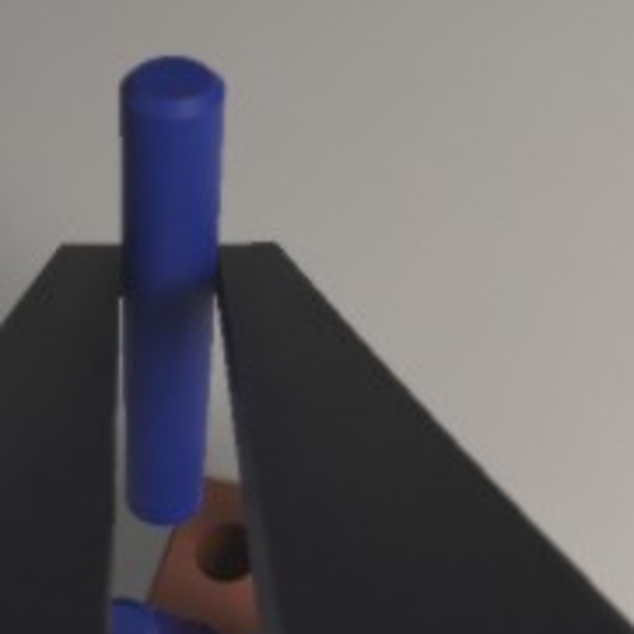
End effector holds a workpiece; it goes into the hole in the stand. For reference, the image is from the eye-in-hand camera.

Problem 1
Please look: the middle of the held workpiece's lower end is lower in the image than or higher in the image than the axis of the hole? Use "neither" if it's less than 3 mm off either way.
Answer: neither

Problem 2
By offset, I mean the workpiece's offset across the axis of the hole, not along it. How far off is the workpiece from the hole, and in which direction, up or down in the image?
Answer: 1.3 mm up

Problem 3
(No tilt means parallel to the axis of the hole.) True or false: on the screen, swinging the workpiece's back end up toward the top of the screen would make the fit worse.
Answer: True

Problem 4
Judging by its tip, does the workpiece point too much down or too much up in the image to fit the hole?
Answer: down

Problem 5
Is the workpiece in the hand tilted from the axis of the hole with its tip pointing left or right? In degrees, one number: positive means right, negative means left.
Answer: -13

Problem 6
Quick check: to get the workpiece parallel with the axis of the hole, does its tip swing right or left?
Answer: right

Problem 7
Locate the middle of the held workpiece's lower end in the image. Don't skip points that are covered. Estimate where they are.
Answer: (163, 501)

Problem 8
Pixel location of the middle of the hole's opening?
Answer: (227, 552)

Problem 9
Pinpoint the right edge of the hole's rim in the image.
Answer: (259, 550)

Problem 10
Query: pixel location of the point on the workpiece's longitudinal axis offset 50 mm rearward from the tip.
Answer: (169, 260)

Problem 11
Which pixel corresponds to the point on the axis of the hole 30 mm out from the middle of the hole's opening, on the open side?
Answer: (190, 527)

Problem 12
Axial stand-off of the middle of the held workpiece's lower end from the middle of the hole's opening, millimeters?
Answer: Hard to tell when looking along the axis: roughly 35 to 57 mm. A look from the side would settle it.

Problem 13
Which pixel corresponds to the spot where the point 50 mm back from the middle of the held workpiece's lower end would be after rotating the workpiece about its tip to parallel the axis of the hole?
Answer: (50, 414)

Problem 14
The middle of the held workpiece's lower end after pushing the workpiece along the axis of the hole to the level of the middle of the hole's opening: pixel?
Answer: (226, 546)

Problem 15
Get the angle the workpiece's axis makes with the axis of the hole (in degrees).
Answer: 27 degrees
